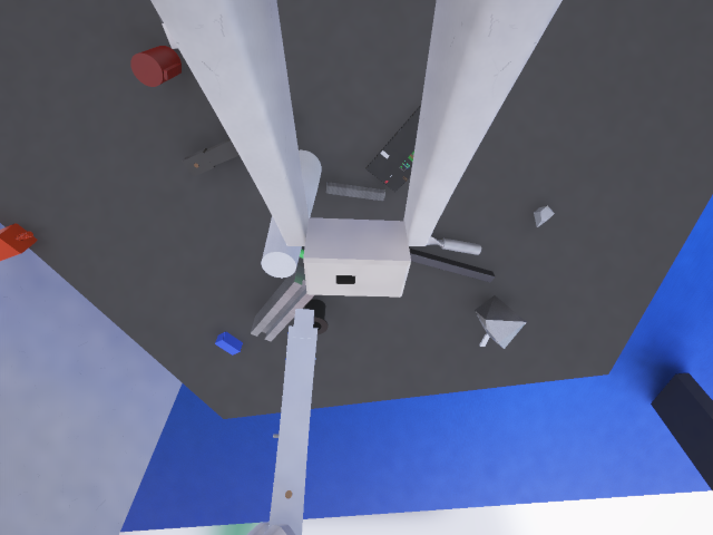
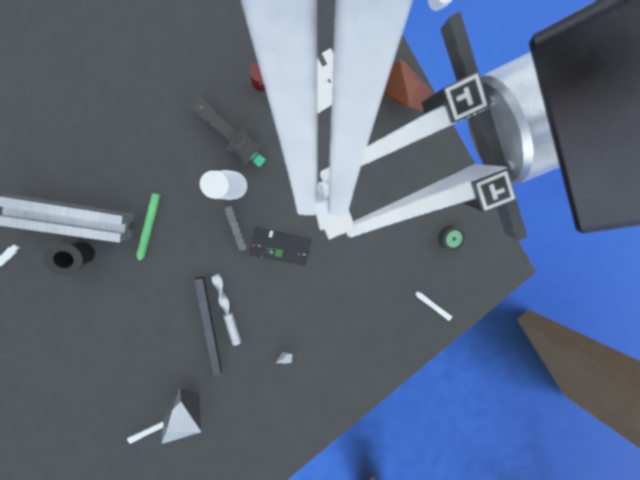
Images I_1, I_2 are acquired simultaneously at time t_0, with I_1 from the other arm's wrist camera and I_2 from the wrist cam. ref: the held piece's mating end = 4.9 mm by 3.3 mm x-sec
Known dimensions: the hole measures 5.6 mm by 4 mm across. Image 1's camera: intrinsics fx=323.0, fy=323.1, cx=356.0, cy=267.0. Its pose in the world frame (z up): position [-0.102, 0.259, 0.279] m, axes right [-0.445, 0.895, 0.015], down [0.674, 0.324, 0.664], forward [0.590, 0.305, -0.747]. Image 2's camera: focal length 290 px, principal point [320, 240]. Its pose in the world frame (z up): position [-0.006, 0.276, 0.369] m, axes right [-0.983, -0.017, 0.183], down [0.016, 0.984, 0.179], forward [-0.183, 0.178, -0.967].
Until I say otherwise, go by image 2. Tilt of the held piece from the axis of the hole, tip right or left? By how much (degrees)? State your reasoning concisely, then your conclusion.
Tip at [323, 188]
50 mm back along its center line: [322, 203]
If it were straight, that would be at [335, 196]
The difference has a component of 12.0 px left
At about 2.89 px/mm, that's 12.0 / 2.89 = 4.2 mm
Its rear end leans asin(4.2 / 50) = 5° that way, so its tip points right
Final answer: 5° right
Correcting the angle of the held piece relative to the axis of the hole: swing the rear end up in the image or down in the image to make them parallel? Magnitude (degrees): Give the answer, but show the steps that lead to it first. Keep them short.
Tip at [323, 188]
50 mm back along its center line: [322, 203]
If it were straight, that would be at [335, 196]
The difference has a component of 6.6 px down in the image
At about 2.92 px/mm, that's 6.6 / 2.92 = 2.3 mm
Its rear end leans asin(2.3 / 50) = 3° that way, so its tip points up in the image
Final answer: 3° up
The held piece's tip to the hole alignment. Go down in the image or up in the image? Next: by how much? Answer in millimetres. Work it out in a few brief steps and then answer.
Tip at [323, 188], hole at [331, 204]
Gap along the axis ≈ 10.3 mm
Pushed straight in, it lands at [321, 187]
Its miss has a component of 17.6 px up in the image
Scale that way ≈ 1.83 px/mm
Offset = 17.6 / 1.83 = 9.6 mm
Final answer: 9.6 mm down
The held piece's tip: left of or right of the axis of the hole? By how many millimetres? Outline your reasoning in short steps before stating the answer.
Tip at [323, 188], hole at [331, 204]
Gap along the axis ≈ 10.3 mm
Pushed straight in, it lands at [321, 187]
Its miss has a component of 10.1 px left
Scale that way ≈ 1.81 px/mm
Offset = 10.1 / 1.81 = 5.6 mm
Final answer: 5.6 mm left
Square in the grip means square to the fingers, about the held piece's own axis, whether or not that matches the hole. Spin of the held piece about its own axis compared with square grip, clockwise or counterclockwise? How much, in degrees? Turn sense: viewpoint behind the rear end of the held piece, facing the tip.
14° counterclockwise
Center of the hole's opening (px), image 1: [345, 279]
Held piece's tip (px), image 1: [304, 311]
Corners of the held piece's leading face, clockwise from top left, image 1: [295, 308], [314, 309], [312, 315], [295, 314]
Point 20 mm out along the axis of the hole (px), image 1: [344, 342]
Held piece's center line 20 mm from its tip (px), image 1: [297, 387]
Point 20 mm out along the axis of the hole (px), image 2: [336, 209]
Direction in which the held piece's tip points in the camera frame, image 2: [0.01, -0.27, 0.96]
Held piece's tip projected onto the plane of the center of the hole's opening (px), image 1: [307, 282]
